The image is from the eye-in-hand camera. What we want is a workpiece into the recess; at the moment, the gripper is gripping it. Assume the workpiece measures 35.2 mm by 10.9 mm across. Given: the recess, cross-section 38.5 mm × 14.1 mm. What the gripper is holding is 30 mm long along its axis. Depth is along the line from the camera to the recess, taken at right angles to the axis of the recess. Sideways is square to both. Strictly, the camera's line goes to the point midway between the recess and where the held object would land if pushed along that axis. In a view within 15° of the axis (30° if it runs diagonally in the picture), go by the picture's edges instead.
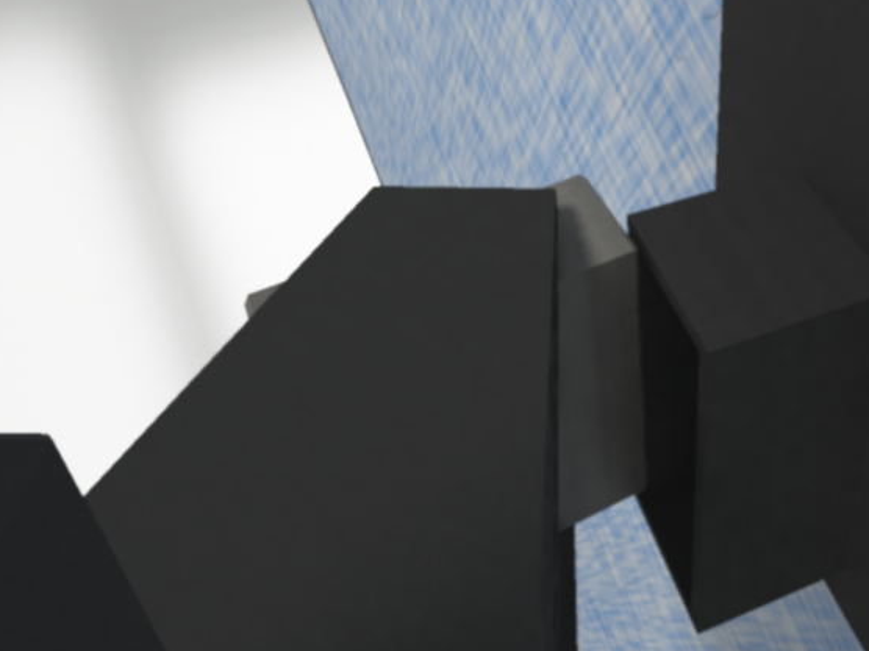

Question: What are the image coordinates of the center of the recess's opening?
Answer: (663, 435)
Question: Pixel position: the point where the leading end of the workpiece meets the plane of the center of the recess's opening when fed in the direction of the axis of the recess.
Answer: (630, 336)
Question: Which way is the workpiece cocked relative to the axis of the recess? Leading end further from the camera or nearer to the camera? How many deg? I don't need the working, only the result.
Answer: Further, 1°
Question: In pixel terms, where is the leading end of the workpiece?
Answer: (619, 339)
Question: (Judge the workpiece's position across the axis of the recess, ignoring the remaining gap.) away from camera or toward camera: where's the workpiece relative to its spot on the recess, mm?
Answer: away from camera, 1.0 mm
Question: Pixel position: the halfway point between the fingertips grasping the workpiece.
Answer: (485, 351)
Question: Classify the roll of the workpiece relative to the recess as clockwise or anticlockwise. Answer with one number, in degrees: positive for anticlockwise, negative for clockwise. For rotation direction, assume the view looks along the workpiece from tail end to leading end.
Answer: -2
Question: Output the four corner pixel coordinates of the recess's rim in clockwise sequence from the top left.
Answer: (633, 238), (699, 351), (691, 612), (638, 496)
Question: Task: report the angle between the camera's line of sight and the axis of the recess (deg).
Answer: 76°
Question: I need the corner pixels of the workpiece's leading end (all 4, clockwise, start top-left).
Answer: (588, 179), (637, 248), (647, 480), (606, 409)
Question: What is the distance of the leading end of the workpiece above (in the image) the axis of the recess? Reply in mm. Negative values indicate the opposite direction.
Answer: 9.7
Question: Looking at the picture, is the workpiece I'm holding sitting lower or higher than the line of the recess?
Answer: higher
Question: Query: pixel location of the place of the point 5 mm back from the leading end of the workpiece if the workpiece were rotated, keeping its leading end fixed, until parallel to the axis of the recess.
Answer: (570, 355)
